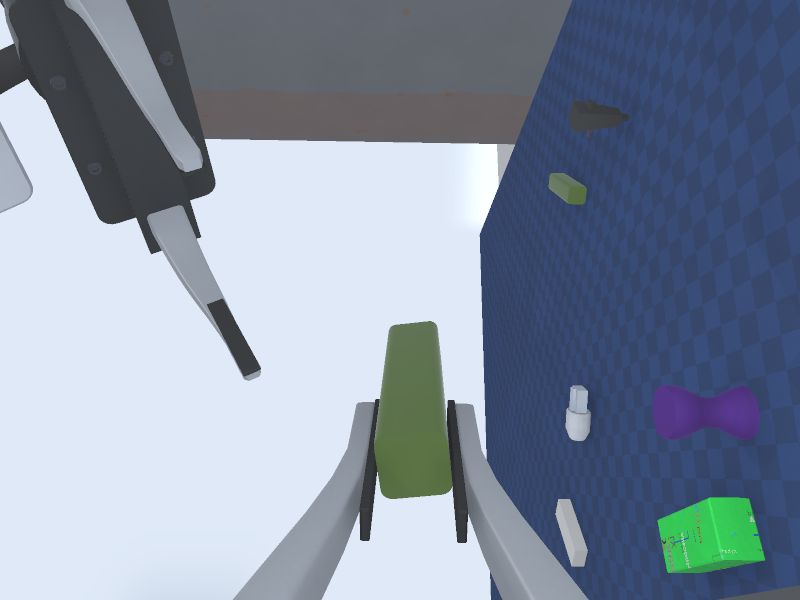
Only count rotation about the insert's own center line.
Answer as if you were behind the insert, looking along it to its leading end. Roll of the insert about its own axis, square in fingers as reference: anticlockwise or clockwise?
Anticlockwise
